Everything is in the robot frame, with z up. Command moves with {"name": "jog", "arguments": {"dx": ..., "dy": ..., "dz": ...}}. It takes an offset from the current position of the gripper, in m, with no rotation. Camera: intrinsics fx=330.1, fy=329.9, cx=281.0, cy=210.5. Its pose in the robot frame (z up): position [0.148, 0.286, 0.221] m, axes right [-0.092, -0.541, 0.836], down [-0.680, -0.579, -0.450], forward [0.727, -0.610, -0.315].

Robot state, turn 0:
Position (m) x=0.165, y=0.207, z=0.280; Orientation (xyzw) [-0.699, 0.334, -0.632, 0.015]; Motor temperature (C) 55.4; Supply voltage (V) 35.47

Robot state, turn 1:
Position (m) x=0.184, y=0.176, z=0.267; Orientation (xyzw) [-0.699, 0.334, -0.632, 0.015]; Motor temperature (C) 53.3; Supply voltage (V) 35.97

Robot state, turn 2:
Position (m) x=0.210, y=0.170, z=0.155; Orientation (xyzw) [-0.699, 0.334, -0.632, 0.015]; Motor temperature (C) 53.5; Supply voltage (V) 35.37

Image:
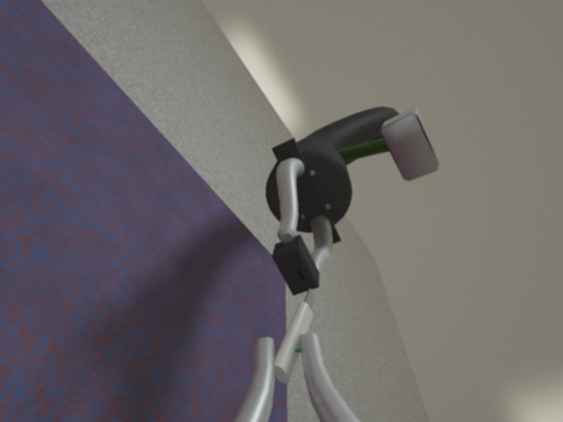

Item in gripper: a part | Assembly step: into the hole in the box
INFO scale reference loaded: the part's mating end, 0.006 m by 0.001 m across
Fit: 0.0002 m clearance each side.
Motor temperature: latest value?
53.5 C
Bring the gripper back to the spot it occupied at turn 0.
{"name": "jog", "arguments": {"dx": -0.045, "dy": 0.037, "dz": 0.125}}
